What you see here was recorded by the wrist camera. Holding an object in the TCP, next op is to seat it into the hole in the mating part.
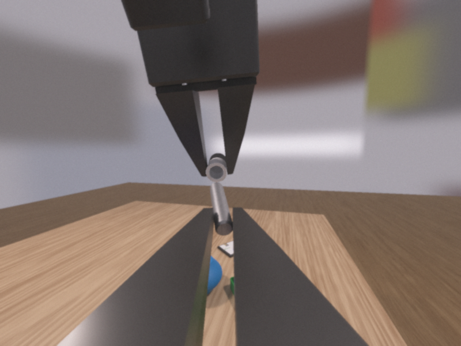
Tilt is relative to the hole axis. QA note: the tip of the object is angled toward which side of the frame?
Left
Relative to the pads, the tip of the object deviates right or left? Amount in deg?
9° left
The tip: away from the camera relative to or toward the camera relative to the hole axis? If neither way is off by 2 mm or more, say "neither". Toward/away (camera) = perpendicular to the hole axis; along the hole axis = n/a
Away
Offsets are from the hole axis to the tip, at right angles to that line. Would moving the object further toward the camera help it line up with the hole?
Yes
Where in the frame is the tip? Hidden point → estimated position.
(216,187)
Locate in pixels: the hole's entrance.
(216,172)
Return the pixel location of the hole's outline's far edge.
(215,179)
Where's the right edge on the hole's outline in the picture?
(223,173)
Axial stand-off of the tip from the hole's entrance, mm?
Hard to tell at this size: probably 22 to 42 mm. A closer look would help.
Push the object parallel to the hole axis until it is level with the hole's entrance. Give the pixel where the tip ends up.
(217,177)
